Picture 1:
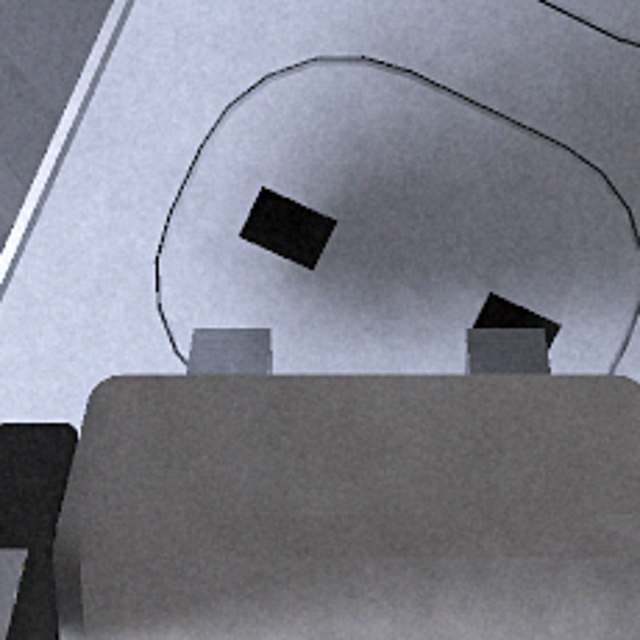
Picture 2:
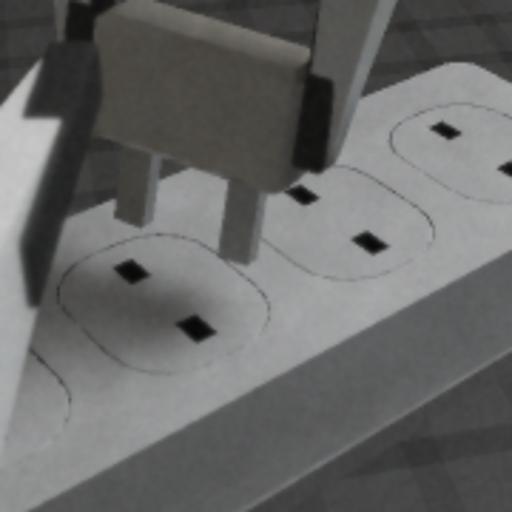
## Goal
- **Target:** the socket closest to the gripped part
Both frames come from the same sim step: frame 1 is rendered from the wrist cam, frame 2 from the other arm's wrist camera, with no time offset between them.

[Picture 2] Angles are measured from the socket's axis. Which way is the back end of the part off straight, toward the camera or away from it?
Away from the camera, by 6°.
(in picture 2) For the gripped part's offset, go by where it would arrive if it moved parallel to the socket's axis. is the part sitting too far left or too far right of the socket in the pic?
too far right
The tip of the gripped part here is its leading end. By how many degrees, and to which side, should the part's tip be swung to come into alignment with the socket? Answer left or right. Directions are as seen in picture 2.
9 degrees, right
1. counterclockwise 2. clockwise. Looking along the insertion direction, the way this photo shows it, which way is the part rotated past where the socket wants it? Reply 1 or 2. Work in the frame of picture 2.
1
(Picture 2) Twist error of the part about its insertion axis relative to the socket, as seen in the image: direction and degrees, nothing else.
counterclockwise 26°
